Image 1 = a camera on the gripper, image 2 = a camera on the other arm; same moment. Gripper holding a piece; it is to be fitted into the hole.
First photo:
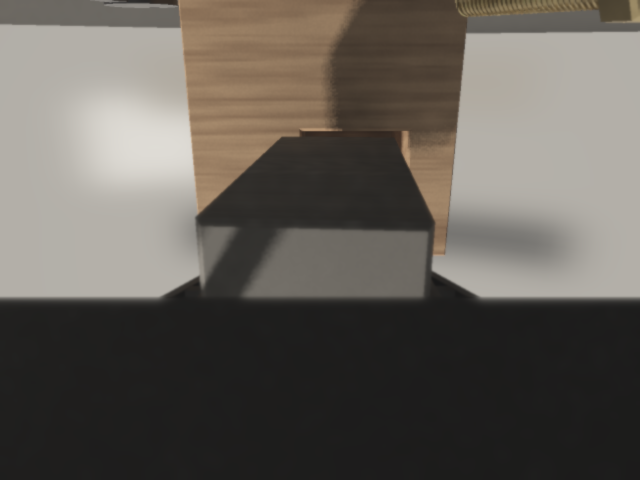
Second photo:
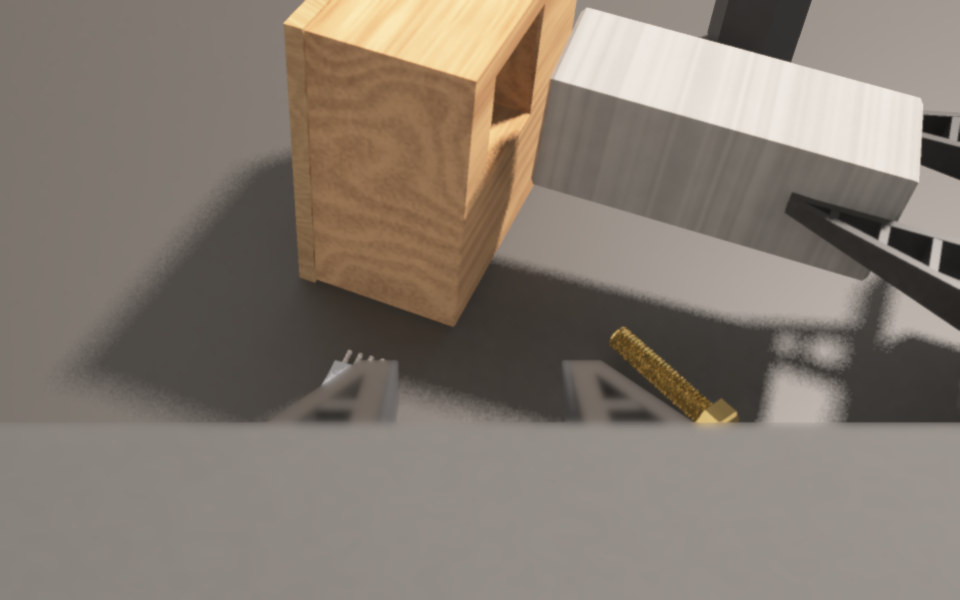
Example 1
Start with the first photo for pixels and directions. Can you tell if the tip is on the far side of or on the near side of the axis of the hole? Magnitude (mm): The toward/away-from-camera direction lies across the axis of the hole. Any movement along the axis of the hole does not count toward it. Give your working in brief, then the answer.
The first photo: tip at (337, 191), hole at (354, 183)
The second photo: tip at (555, 95), hole at (514, 97)
Let g be the gap along the axis, d the offset away from the first photo's camera, and s the offset to the right in the first photo
s ≈ -6.6 mm
In the first photo it looks 1.1 mm out along the axis: 0.26 g + 0.96 d + 0.06 s = 1.1
In the second photo it looks 11.6 mm out along the axis: 0.97 g - 0.17 d - 0.15 s = 11.6
Solving: g = 10.7 mm, d = -1.3 mm
=> 1.3 mm to the near side

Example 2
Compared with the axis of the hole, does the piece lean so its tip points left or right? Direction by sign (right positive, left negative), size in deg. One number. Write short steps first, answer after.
Tip at (337, 191)
50 mm back along its center line: (329, 234)
If it were straight, that would be at (343, 242)
The difference has a component of 12.0 px left
At about 3.77 px/mm, that's 12.0 / 3.77 = 3.2 mm
Its back end leans asin(3.2 / 50) = 4° that way, so its tip points right
=> +4

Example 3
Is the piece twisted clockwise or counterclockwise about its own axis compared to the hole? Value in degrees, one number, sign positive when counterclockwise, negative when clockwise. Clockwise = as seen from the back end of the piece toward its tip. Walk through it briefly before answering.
Across its tip, its midline runs from (287, 190) to (388, 191)
Matched to the hole, that would run from (287, 190) to (388, 191)
So it's rolled about 0°
=> 0

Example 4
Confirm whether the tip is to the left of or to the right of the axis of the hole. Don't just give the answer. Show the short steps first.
Tip at (337, 191), hole at (354, 183)
Gap along the axis ≈ 10.7 mm
Pushed straight in, it lands at (336, 183)
Its miss has a component of 17.6 px left
Scale that way ≈ 2.66 px/mm
Offset = 17.6 / 2.66 = 6.6 mm
=> Left

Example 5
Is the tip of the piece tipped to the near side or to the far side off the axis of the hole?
Far side

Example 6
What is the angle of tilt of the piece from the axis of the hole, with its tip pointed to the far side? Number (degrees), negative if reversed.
+3

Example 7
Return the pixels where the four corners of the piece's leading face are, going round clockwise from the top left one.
(286, 139), (390, 140), (386, 240), (287, 237)

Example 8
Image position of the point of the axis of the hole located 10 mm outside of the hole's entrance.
(356, 190)

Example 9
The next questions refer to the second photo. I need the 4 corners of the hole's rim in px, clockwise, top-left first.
(543, 7), (529, 113), (485, 185), (496, 77)

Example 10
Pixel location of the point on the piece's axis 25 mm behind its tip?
(637, 118)

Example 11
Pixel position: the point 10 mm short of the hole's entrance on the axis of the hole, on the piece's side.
(546, 106)

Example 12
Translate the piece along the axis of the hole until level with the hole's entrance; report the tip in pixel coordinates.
(522, 85)
